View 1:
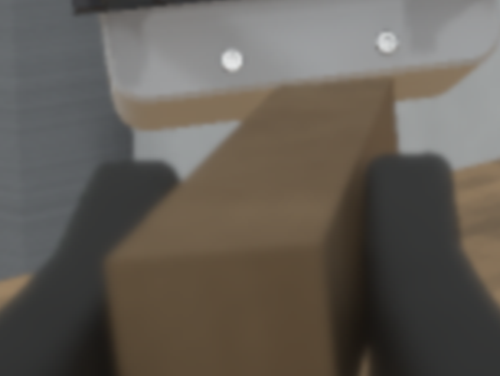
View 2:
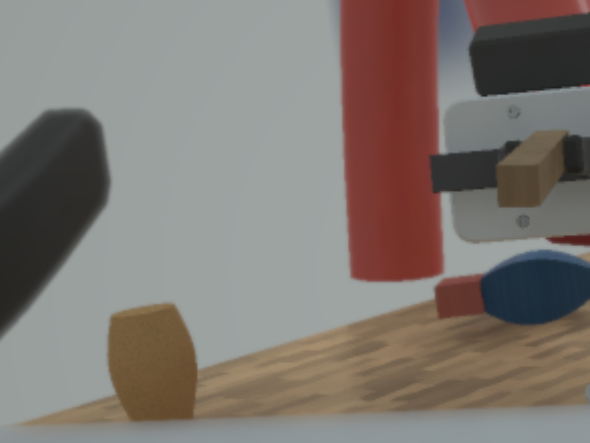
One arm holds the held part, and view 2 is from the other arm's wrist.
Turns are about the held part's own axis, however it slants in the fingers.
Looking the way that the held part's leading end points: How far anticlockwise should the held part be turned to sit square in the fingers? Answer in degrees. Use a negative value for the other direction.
-3.3
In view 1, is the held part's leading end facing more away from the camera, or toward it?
away
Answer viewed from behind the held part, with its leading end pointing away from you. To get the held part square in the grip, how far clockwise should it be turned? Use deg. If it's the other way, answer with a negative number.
3.3
